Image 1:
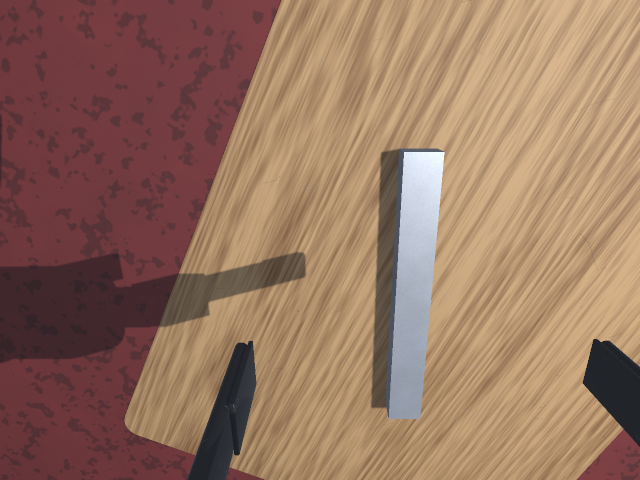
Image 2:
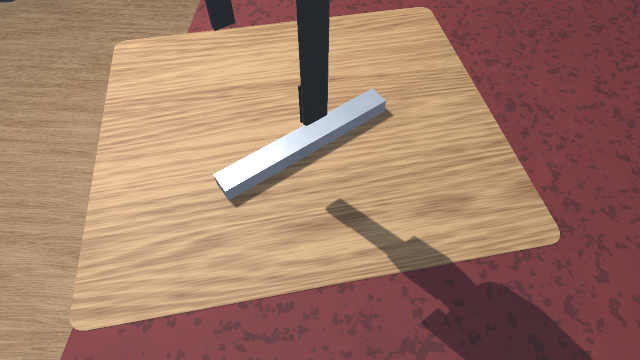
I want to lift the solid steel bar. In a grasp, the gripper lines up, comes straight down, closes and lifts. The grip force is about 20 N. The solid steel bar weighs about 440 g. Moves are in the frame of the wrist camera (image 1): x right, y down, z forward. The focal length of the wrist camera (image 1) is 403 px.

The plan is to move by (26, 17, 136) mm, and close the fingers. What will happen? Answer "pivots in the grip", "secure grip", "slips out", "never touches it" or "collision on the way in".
secure grip
